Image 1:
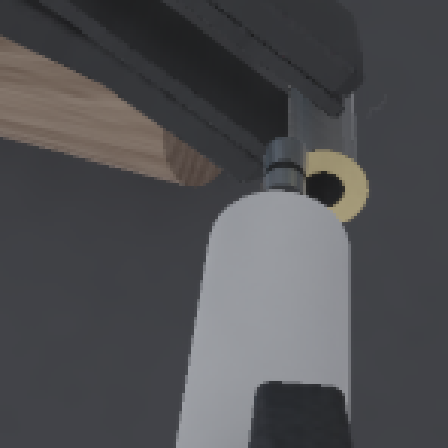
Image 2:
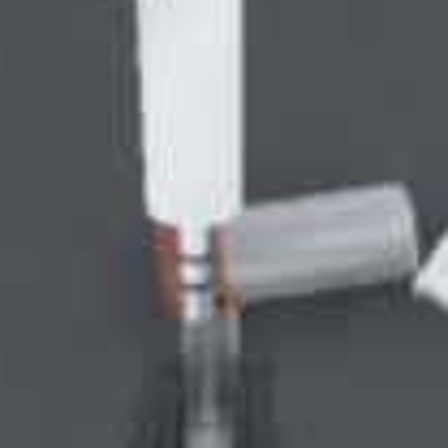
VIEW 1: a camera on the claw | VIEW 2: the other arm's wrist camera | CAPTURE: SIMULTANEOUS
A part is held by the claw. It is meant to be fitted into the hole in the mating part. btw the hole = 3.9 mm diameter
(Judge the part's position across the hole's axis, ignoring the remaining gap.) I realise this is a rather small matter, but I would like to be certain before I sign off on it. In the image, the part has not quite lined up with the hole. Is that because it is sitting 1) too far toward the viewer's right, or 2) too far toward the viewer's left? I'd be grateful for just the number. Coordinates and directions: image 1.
2
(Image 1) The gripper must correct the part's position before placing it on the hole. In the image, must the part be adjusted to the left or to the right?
To the right
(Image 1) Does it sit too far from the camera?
No.
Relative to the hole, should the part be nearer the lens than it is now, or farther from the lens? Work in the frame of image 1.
Farther
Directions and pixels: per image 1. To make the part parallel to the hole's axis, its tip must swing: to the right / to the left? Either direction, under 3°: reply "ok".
ok
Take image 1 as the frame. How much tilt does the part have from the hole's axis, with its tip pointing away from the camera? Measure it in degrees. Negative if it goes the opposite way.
+2
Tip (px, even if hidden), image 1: (286, 151)
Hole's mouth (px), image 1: (322, 189)
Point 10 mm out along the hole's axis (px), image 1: (323, 262)
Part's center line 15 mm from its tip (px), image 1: (278, 258)
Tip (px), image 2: (198, 317)
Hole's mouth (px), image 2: (209, 301)
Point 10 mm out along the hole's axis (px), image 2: (208, 224)
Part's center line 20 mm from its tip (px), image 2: (193, 155)
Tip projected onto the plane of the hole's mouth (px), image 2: (198, 320)
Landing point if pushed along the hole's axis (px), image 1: (287, 148)
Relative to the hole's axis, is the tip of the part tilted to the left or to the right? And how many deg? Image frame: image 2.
1° right
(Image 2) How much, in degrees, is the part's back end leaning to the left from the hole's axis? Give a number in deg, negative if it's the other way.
+1
